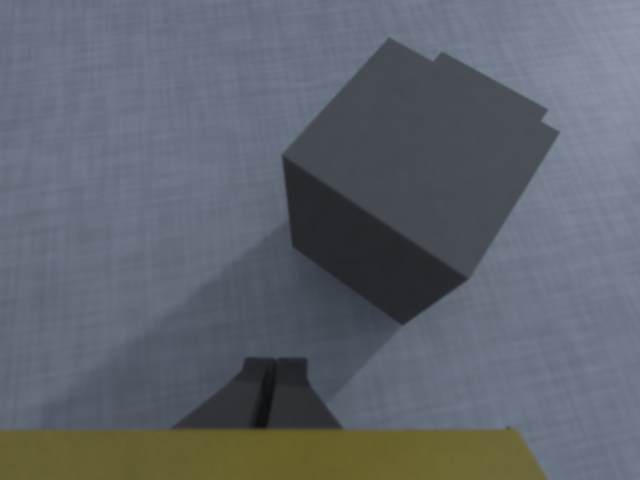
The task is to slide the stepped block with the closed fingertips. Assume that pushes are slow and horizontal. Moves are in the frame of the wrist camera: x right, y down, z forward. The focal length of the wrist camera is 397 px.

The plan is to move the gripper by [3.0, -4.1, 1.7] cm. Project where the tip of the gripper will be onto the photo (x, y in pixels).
[369, 231]

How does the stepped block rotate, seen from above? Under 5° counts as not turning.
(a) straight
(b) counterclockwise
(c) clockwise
a
